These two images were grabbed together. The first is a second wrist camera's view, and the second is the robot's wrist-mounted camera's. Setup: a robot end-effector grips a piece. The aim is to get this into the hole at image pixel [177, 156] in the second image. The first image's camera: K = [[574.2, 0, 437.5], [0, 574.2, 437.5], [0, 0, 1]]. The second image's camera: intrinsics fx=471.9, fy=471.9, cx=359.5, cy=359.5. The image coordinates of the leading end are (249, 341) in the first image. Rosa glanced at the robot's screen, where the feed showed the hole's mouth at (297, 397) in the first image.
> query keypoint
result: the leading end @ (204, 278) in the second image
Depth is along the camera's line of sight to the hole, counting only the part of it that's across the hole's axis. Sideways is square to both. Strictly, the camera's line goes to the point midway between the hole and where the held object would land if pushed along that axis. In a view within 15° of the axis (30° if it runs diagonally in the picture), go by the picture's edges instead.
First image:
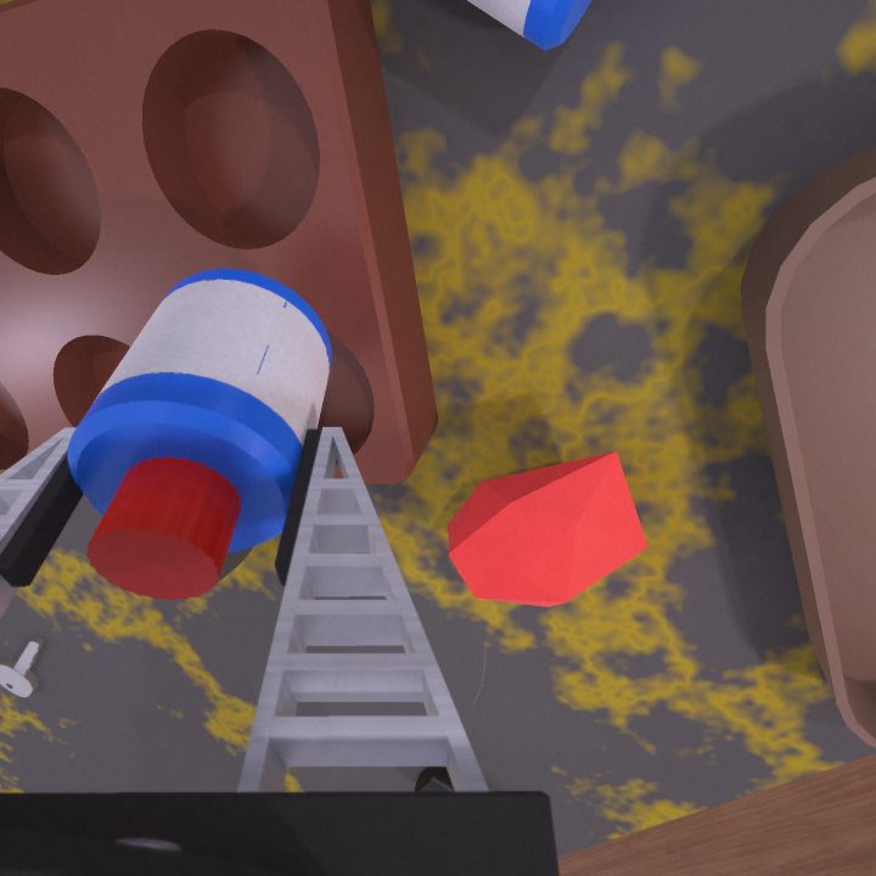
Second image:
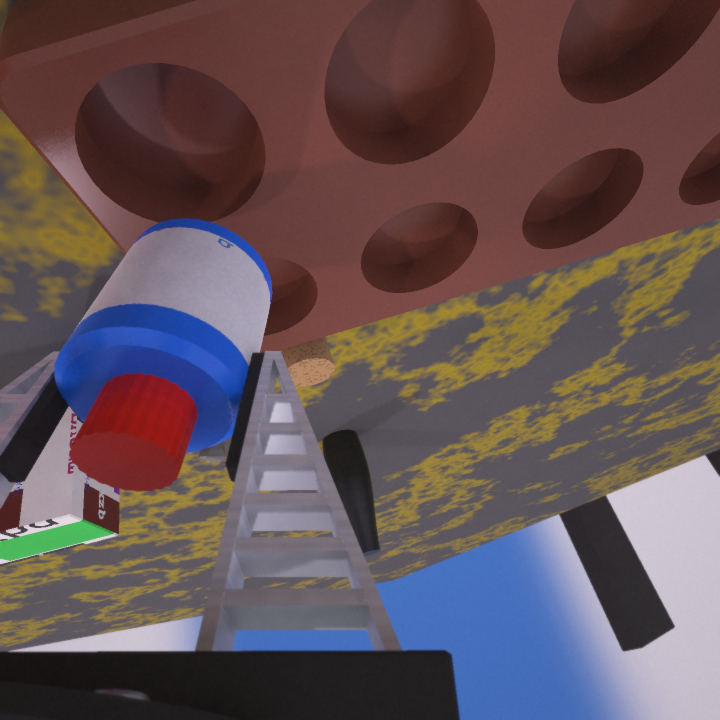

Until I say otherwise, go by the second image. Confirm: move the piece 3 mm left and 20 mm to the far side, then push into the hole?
Not yet. That move goes the wrong way. Tilt the piece's tail end 17° right and 12° to the far side, pivoting on its leading end. Shift the piece 3 mm left and 20 mm to the near side. Then slide it straight in.

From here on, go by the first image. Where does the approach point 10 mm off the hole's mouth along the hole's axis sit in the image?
(277, 415)

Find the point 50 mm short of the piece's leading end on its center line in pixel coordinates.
(158, 556)

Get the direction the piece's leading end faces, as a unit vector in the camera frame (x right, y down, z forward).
[0.00, -0.69, 0.73]

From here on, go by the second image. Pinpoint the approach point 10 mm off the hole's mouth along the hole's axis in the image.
(179, 185)

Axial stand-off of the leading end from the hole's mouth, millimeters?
18 mm

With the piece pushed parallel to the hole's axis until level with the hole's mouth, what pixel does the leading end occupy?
(198, 226)

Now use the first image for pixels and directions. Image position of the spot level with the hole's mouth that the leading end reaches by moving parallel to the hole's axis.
(291, 315)

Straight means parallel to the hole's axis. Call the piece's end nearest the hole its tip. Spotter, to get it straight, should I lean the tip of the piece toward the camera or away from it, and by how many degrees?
Toward the camera, 2°

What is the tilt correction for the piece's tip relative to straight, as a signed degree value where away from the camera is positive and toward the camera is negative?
-2°
